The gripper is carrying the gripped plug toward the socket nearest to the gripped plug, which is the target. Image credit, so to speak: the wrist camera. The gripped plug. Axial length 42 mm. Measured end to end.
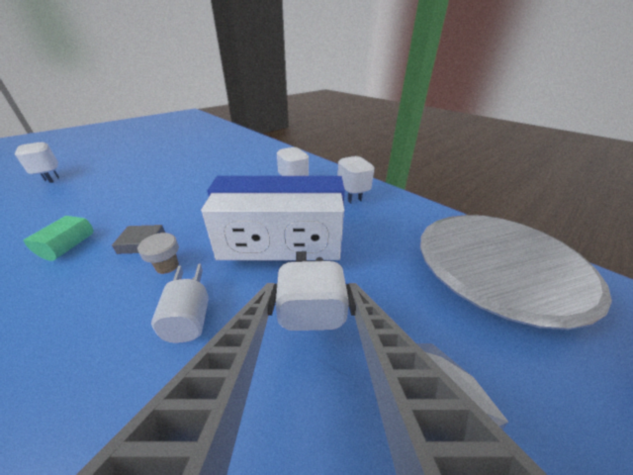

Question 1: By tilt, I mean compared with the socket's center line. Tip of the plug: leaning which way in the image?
Left
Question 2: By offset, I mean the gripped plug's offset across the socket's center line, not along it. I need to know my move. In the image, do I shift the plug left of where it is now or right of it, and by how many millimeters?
Left of it, 2 mm
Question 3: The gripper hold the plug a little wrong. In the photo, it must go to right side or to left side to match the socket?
Left side
